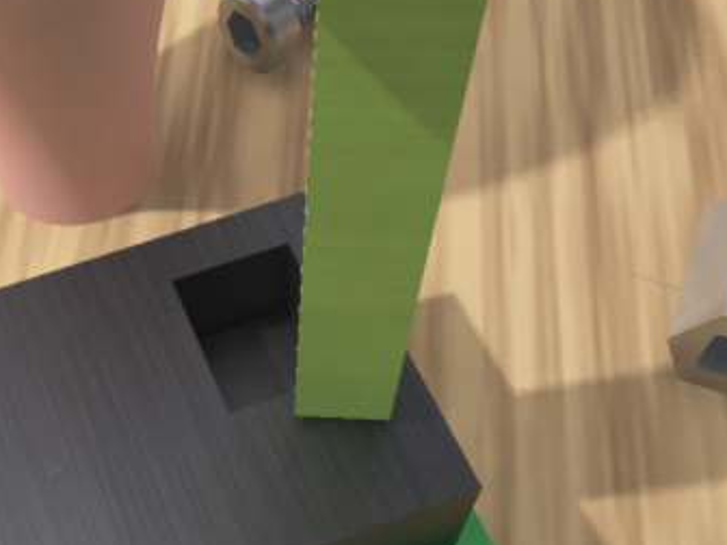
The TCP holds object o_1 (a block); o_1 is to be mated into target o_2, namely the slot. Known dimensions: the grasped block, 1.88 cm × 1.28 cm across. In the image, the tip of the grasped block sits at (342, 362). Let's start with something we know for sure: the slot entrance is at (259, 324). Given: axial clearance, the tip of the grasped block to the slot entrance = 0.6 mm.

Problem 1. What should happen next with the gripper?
Roll the block 25 deg counterclockwise, as seen from its upper end. Shift the block 12.1 mm left and 6.3 mm away from the camera. Then guide it straight in.
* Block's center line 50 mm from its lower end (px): (381, 73)
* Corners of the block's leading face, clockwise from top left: (305, 310), (383, 314), (383, 417), (300, 413)
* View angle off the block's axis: 33 deg
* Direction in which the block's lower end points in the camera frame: [0.05, 0.44, 0.90]
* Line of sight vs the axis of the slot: 35 deg
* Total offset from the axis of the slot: 13.7 mm
